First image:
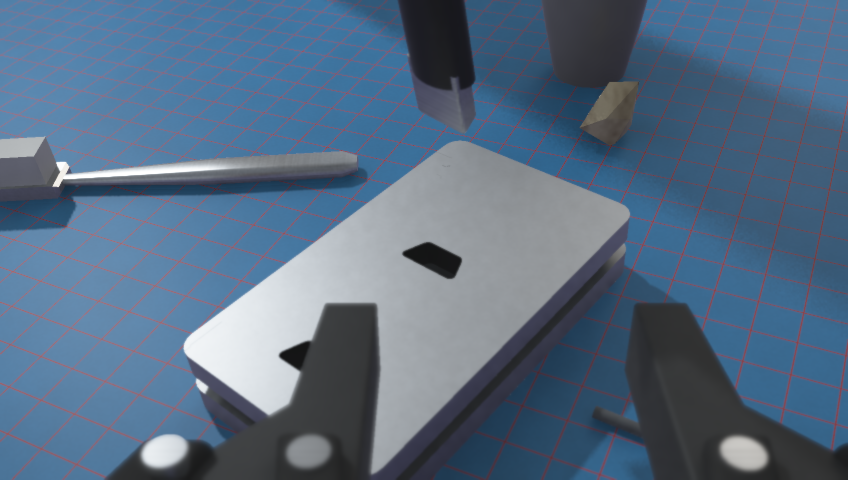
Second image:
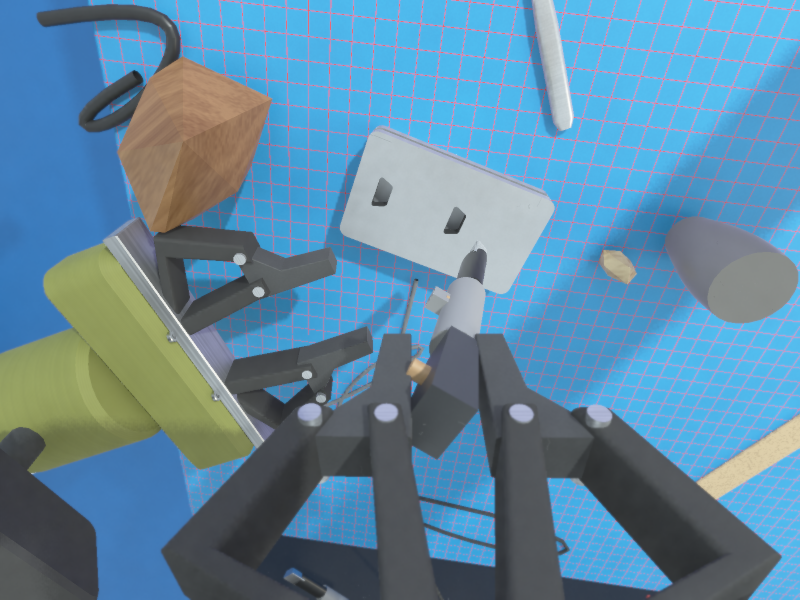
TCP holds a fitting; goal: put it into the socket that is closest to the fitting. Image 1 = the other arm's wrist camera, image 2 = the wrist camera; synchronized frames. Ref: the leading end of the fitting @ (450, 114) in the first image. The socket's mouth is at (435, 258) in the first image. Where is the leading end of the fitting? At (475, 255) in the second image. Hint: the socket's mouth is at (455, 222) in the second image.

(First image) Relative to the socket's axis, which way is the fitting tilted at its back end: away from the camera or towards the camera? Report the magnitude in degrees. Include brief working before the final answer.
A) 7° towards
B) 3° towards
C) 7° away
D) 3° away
If it were straight, the fitting would be seen about 58° from end-on
It's seen about 51° from end-on
Its back end leans 58 - 51 = 7° towards the camera, so its tip points away from the camera
So: A

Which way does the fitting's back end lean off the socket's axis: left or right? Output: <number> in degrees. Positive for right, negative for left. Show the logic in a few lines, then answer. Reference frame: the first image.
Tip at (450, 114)
20 mm back along its center line: (434, 23)
If it were straight, that would be at (445, 15)
The difference has a component of 11.2 px left
At about 5.85 px/mm, that's 11.2 / 5.85 = 1.9 mm
Its back end leans asin(1.9 / 20) = 5° that way, so its tip points right
So: -5

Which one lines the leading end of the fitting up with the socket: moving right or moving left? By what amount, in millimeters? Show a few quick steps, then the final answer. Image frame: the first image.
Tip at (450, 114), socket at (435, 258)
Gap along the axis ≈ 30.2 mm
Pushed straight in, it lands at (457, 237)
Its miss has a component of 23.3 px right
Scale that way ≈ 4.83 px/mm
Offset = 23.3 / 4.83 = 4.8 mm
So: left, 4.8 mm

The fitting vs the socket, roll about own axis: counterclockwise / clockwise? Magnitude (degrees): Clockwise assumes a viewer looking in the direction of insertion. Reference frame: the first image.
clockwise, 6°

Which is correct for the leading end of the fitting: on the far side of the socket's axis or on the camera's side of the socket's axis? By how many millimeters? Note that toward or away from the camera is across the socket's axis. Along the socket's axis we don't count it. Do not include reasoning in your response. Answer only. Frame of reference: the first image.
far side, 6.1 mm

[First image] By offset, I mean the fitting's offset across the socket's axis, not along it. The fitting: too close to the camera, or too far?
Too far
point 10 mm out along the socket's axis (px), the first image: (432, 220)
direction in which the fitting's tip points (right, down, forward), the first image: [0.16, 0.67, 0.73]
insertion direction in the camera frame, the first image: [0.07, 0.76, 0.65]
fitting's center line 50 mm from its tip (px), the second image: (460, 315)
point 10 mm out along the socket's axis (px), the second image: (455, 230)
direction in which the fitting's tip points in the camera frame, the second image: [0.23, -0.44, 0.87]
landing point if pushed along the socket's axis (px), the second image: (471, 227)

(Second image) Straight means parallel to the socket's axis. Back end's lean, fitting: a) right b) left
b

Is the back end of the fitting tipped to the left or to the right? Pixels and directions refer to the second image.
left

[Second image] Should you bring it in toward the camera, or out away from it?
In toward the camera
